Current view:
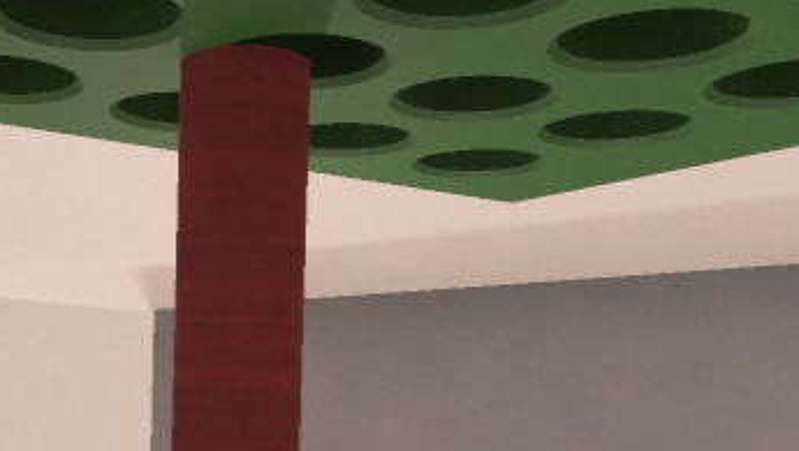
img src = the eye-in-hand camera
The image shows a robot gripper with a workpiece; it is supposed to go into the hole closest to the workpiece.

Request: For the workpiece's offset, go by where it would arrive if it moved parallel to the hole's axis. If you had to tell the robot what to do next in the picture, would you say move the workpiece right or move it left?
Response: I'd say move it right.

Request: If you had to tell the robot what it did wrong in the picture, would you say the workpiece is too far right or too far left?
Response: I'd say it's too far left.
